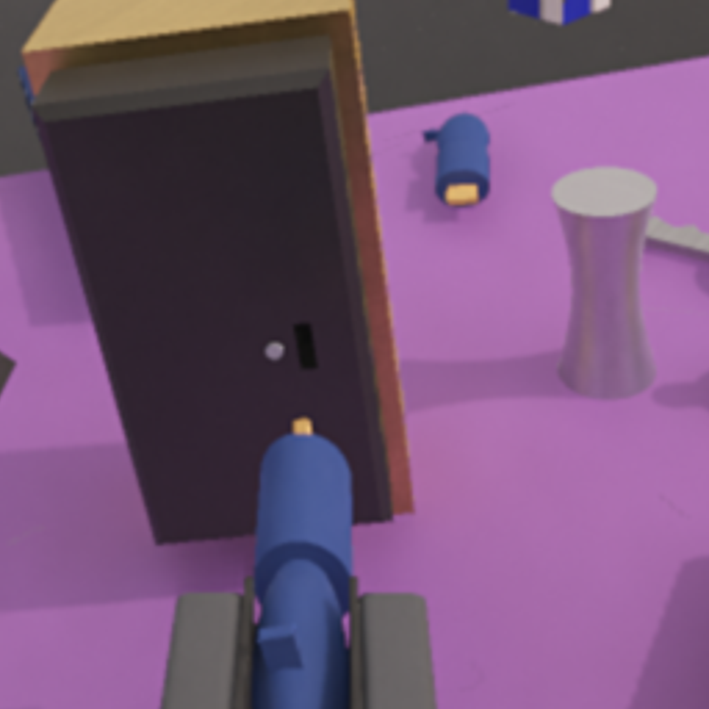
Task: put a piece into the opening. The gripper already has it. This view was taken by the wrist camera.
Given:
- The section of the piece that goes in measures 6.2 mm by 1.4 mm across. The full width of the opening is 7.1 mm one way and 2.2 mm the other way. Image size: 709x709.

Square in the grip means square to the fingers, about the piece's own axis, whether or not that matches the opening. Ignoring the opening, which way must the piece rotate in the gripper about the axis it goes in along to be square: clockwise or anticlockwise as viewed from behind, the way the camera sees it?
clockwise
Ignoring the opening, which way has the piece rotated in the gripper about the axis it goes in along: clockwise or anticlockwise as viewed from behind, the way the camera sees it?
anticlockwise
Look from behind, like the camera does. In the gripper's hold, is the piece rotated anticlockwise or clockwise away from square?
It's rotated anticlockwise by 11 degrees.
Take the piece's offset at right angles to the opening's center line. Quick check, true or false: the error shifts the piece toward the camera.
False
